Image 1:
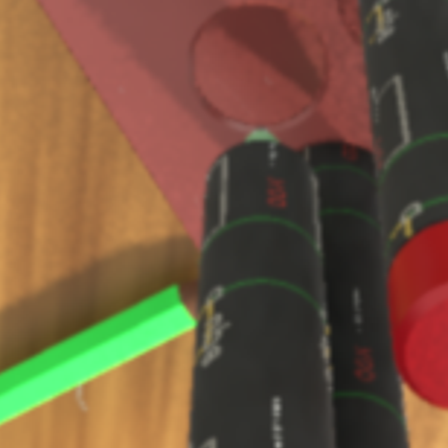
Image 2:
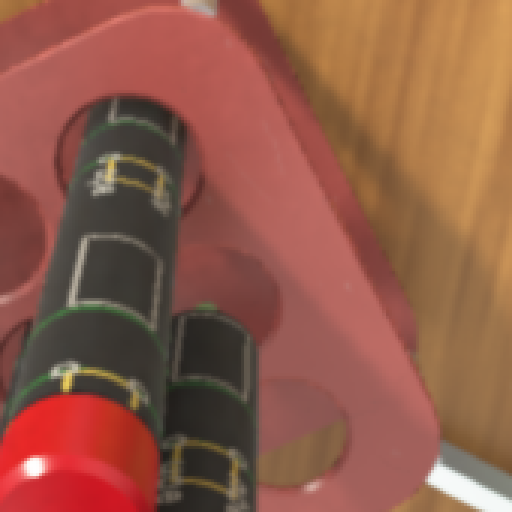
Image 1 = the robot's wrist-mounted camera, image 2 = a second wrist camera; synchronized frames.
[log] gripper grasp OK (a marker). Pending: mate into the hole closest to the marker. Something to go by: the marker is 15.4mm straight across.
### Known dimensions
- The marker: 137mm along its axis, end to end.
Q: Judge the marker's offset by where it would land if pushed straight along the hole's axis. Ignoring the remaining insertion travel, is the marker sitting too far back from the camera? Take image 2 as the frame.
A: No.
